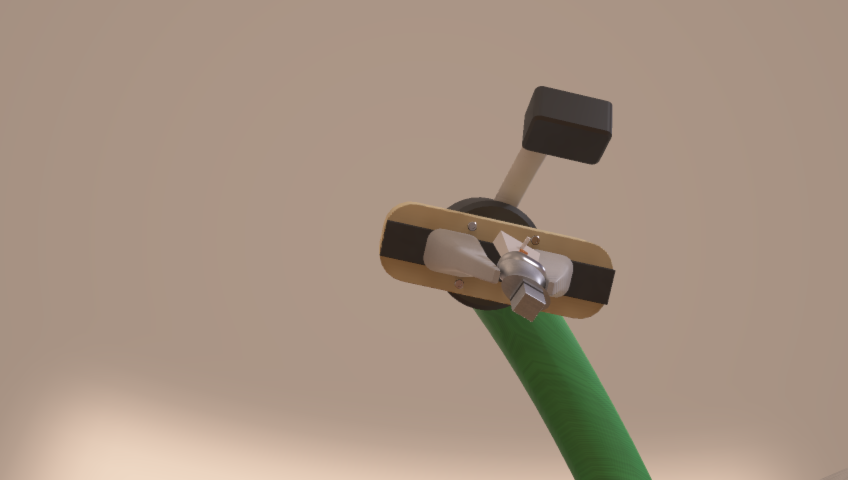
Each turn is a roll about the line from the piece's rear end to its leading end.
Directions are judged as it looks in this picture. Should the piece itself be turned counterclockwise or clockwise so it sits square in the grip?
counterclockwise
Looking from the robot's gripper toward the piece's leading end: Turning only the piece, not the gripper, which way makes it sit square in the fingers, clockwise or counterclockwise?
clockwise
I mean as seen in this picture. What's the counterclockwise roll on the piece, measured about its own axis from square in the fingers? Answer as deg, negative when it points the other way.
-19
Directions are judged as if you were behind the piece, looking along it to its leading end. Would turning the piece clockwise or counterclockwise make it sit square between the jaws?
clockwise
